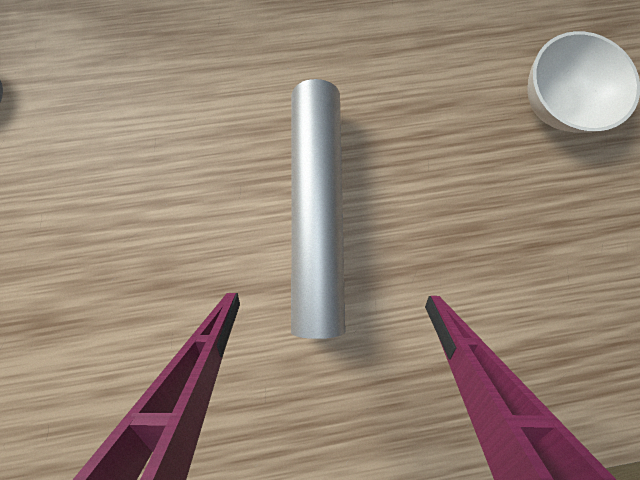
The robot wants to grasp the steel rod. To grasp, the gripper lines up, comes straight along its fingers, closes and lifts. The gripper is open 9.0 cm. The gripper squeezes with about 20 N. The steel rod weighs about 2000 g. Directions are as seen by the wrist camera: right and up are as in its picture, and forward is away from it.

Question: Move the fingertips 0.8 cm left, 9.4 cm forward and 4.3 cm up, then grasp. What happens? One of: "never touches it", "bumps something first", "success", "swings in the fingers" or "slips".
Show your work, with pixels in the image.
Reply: Open fingertips: (264, 222) and (370, 224)
Their height above the table: 1.0 cm
Way in: clear.
The fingers overlap it by 4.3 cm from their tips.
Width at the pads: 4.1 cm
Once gripped, the pads press on it head-on.
Weight: about 2000 g
Center of mass: (317, 207)
That's more twist than the pads can resist.
Answer: swings in the fingers

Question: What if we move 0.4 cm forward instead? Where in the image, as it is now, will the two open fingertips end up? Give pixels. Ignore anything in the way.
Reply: (241, 296) and (423, 299)

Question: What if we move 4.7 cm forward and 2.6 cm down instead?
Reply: (261, 321) and (397, 323)

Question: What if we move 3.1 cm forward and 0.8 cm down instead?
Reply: (255, 299) and (405, 301)

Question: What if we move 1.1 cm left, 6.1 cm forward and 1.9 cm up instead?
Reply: (251, 252) and (376, 254)

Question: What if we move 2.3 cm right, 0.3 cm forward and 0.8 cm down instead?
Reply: (288, 313) and (470, 315)

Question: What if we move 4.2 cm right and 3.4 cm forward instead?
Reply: (325, 286) and (472, 288)

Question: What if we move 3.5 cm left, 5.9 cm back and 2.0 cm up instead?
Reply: (21, 270) and (382, 276)

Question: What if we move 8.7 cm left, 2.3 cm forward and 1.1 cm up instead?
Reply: (96, 269) and (256, 272)
